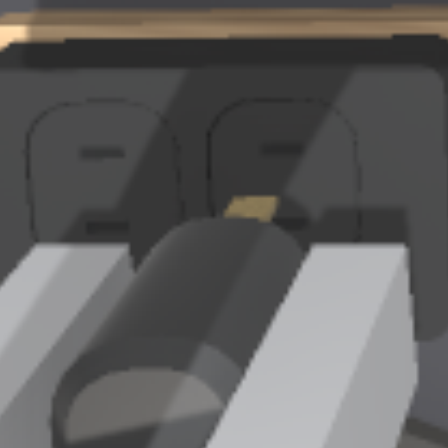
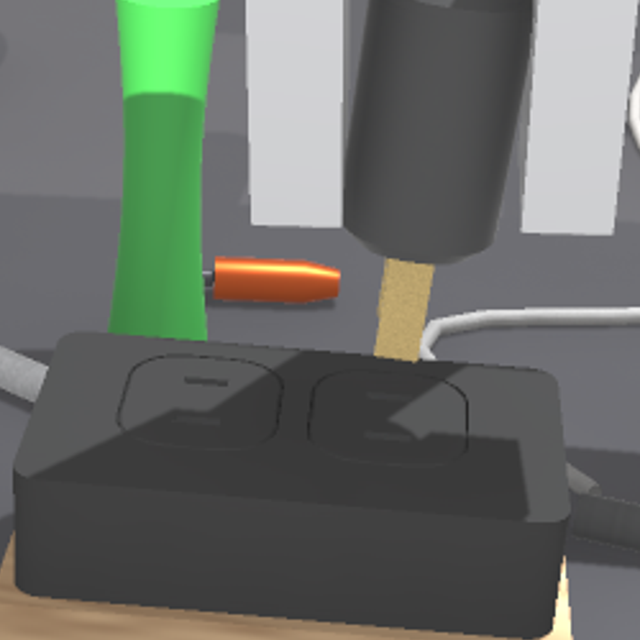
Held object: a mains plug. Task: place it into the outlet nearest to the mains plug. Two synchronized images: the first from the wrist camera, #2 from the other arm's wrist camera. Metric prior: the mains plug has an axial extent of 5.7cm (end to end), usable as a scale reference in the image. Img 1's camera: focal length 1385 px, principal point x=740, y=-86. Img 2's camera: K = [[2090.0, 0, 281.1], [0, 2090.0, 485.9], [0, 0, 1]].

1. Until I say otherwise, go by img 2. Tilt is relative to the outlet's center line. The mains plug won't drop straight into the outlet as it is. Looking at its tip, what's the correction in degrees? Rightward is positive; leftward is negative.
+4°
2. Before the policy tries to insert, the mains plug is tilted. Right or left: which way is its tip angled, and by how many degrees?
Left, 4 degrees
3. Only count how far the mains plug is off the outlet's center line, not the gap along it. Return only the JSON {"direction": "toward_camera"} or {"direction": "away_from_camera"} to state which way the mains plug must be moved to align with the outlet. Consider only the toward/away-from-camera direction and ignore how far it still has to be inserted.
{"direction": "away_from_camera"}
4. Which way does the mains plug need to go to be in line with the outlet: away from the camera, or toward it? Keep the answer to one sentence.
It needs to go away from the camera.
